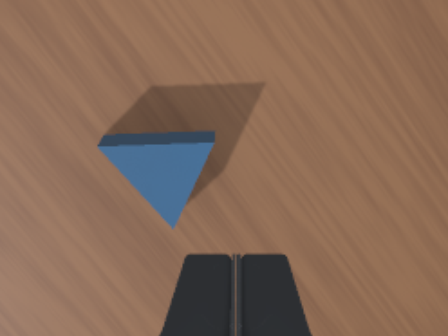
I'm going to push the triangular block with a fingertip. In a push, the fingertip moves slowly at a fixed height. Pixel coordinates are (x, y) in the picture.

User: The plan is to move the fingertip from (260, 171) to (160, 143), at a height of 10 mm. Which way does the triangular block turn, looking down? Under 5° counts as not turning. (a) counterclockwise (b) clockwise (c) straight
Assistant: a
